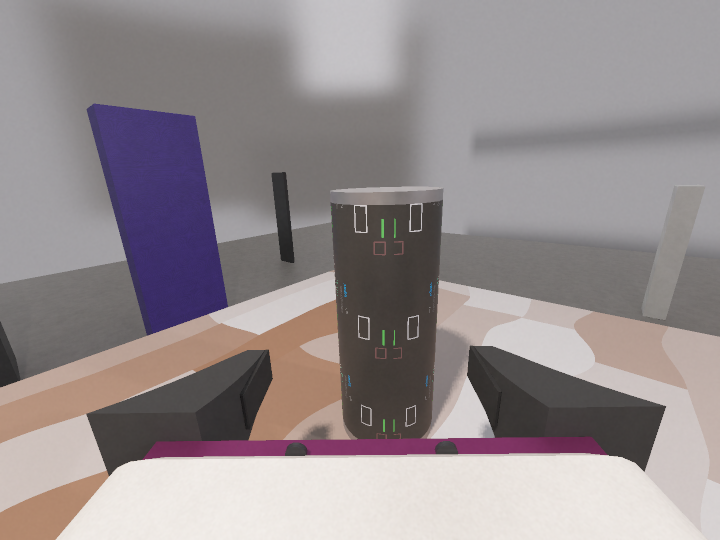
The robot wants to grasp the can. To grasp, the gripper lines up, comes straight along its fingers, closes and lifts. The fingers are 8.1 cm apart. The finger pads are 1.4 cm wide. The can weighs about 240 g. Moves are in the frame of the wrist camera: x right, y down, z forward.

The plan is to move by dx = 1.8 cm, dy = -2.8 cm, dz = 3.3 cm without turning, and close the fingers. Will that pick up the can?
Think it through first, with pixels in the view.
Open fingertips: [324, 290] and [480, 286]
Their height above the table: 8.4 cm
Way in: clear.
The fingers overlap it by 2.6 cm from their tips.
Width at the pads: 5.2 cm
Once gripped, the pads press on it head-on.
Weight: about 240 g
Center of mass: [386, 316]
The pads can hold that.
Answer: Yes
